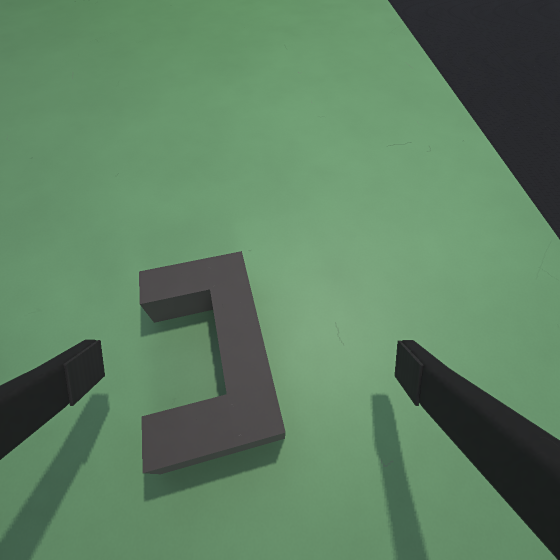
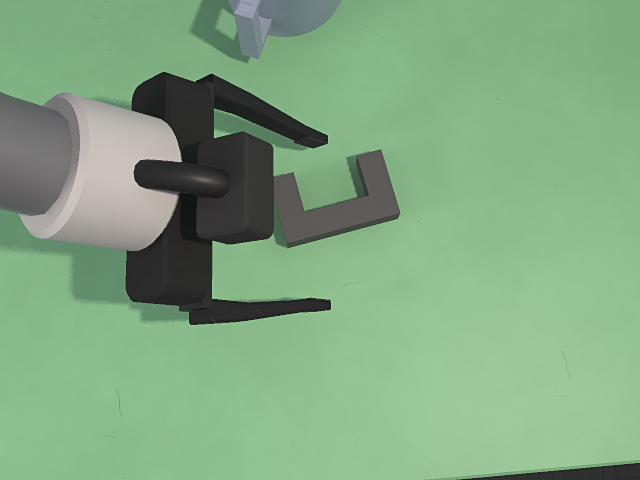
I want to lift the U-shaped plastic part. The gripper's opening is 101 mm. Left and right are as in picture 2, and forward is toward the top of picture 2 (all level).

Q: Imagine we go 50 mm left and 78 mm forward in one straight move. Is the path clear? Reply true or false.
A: false
